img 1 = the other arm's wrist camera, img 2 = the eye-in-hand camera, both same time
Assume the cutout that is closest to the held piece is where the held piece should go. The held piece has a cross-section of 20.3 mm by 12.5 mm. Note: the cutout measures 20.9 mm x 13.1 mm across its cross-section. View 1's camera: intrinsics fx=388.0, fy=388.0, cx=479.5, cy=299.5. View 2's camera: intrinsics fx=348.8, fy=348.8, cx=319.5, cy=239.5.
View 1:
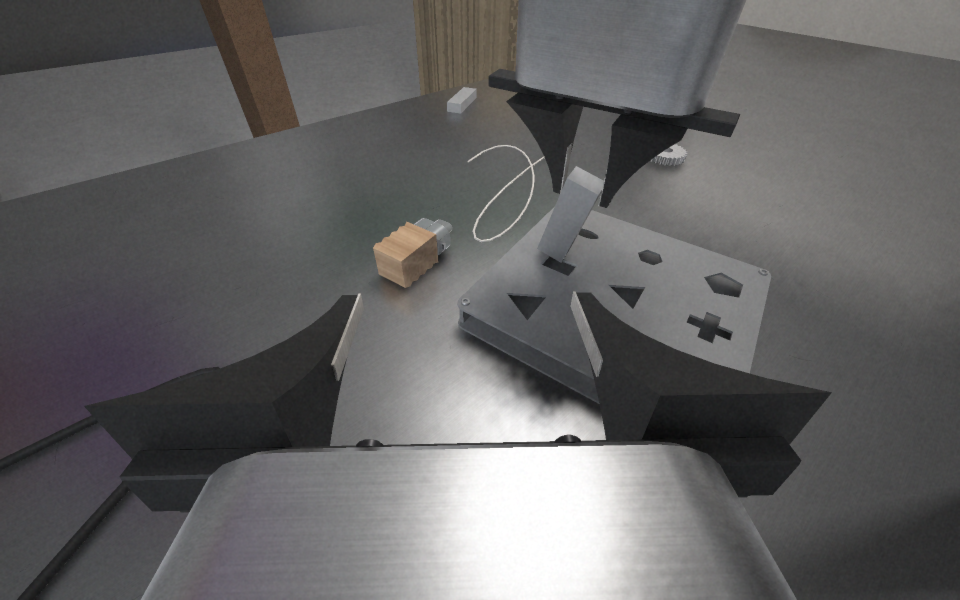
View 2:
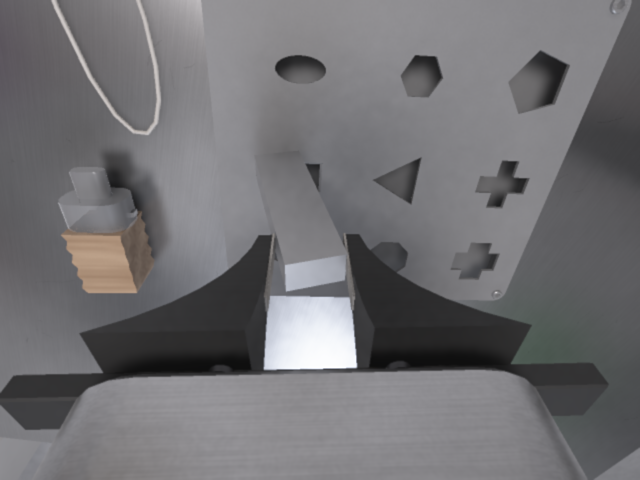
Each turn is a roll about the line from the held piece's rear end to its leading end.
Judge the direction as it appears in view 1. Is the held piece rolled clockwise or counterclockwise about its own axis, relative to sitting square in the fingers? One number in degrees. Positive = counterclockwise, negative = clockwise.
-1
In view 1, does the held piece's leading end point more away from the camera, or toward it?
away
